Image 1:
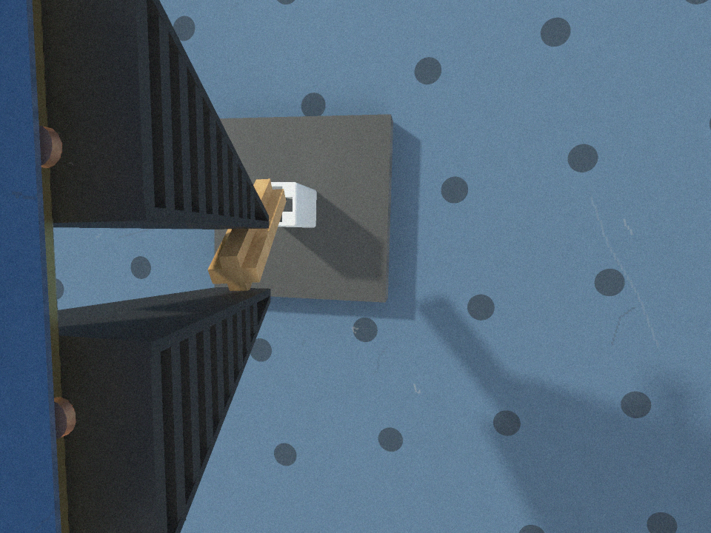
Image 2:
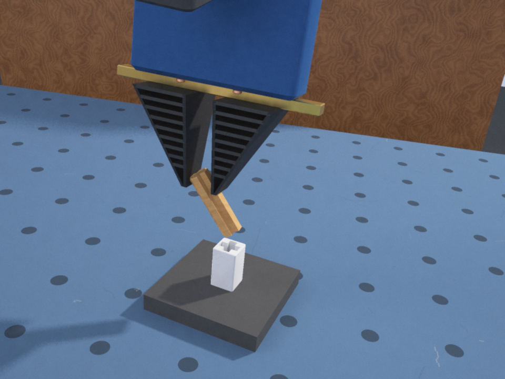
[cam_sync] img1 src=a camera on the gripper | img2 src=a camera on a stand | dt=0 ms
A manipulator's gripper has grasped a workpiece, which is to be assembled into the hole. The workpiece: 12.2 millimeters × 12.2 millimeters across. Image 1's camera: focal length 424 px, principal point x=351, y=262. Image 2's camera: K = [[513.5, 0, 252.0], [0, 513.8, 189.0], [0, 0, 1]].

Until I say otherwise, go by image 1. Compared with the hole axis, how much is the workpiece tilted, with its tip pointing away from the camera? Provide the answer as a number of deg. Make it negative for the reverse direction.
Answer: 15.2

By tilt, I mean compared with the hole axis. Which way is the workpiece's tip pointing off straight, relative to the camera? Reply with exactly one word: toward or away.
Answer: away

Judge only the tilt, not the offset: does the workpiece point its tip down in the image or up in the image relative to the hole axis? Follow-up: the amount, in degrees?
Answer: up, 30.5°

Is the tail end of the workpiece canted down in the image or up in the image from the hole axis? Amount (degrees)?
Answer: down, 30.5°

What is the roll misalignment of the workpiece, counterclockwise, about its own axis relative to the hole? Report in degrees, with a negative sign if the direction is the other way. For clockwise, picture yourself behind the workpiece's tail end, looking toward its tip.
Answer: 2.1

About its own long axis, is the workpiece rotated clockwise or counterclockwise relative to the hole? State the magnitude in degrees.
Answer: counterclockwise, 2.1°

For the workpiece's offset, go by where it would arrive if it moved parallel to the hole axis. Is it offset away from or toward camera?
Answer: Toward

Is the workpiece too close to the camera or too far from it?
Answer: Too close
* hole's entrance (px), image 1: x=275, y=204
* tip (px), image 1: x=266, y=196
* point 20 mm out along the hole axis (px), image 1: x=252, y=199
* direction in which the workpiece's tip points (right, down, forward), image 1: [0.04, -0.60, 0.80]
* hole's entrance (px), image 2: x=229, y=246
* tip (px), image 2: x=232, y=231
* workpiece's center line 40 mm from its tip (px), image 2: x=199, y=176
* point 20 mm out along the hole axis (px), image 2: x=231, y=218
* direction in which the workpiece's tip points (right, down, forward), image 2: [0.47, 0.83, 0.29]
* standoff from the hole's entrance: 12.3 mm
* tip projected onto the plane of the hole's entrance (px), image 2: x=230, y=248
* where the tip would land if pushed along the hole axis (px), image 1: x=279, y=199
